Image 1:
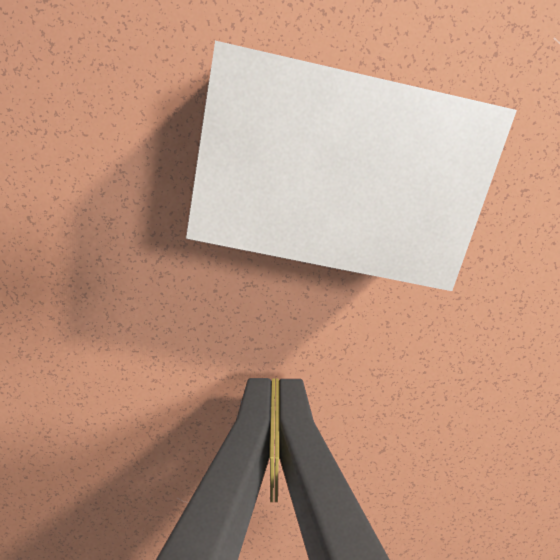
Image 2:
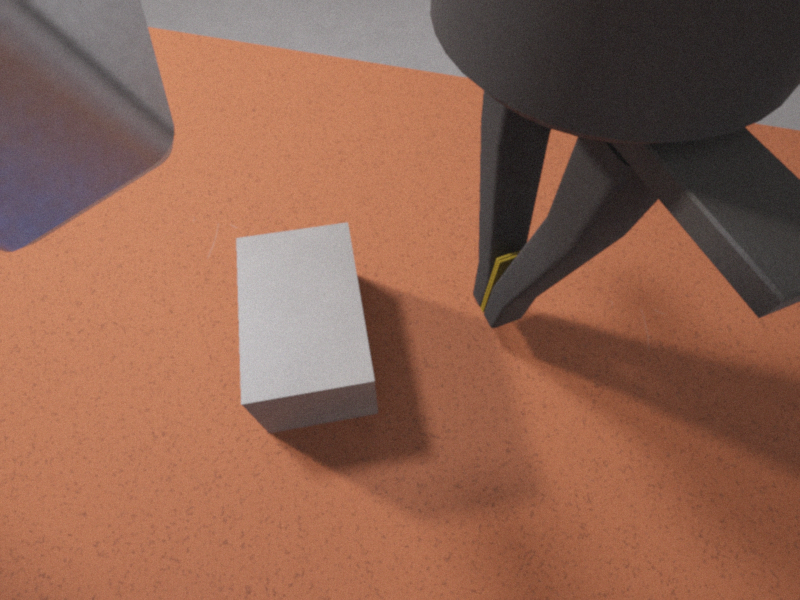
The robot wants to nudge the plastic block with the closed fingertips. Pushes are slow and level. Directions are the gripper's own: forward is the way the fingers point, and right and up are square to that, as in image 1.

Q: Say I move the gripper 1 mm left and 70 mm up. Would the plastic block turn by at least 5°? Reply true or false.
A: true

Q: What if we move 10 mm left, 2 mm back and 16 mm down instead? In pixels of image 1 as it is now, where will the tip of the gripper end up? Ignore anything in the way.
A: (245, 442)
